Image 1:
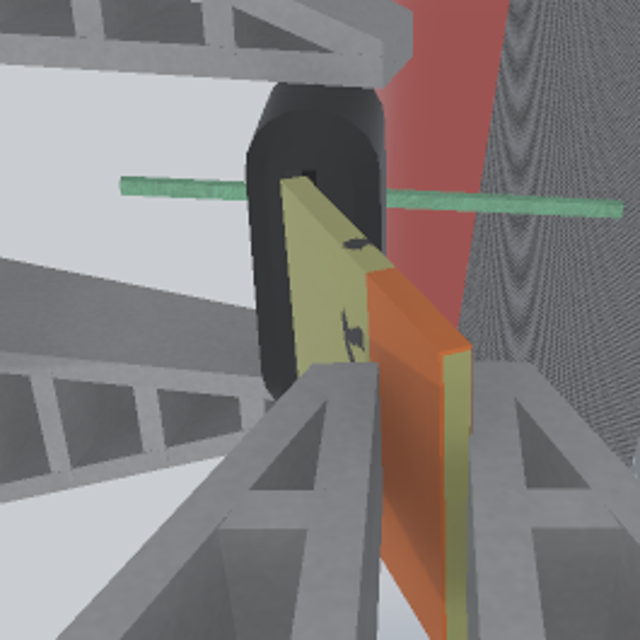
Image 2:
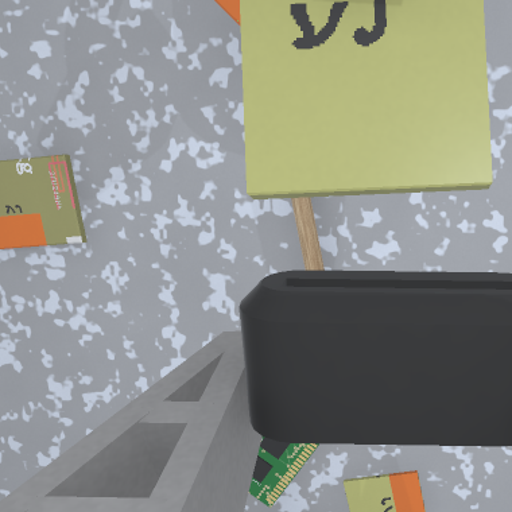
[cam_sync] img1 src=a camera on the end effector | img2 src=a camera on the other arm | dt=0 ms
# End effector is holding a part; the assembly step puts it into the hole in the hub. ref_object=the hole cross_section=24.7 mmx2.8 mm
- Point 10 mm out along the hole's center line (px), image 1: [295, 346]
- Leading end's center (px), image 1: [303, 309]
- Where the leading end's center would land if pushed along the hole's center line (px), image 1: [313, 261]
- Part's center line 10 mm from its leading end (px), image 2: [366, 93]
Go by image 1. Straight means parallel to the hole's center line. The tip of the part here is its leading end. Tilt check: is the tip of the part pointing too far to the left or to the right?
left
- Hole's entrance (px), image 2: [402, 283]
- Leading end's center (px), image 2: [370, 192]
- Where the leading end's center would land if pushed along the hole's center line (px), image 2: [371, 281]
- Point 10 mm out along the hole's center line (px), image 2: [403, 185]
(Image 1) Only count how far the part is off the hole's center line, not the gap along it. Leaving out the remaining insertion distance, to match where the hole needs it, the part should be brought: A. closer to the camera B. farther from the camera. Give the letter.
B
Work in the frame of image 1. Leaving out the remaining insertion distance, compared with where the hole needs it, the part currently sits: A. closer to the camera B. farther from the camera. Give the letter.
A
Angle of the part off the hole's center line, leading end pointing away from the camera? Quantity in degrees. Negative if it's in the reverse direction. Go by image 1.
9
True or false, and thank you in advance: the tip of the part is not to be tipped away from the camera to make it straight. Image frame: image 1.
True
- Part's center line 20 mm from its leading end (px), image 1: [387, 423]
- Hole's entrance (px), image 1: [306, 292]
